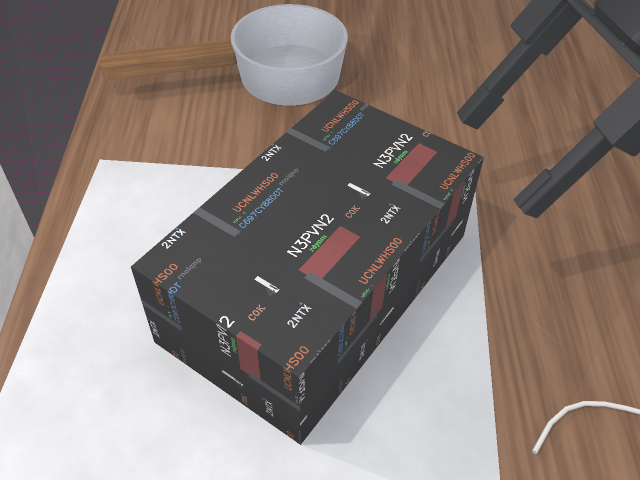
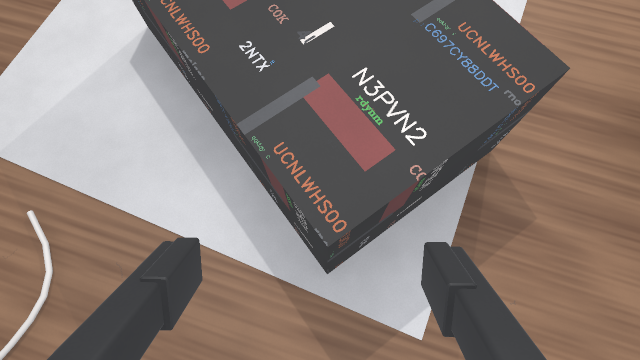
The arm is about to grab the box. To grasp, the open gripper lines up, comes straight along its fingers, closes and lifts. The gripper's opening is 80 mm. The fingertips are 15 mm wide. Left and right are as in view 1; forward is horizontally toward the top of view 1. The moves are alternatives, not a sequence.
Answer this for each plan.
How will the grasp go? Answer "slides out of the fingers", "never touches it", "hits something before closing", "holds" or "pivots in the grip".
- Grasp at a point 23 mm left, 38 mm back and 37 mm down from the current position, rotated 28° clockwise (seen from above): hits something before closing
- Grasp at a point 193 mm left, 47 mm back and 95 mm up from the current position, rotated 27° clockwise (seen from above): never touches it
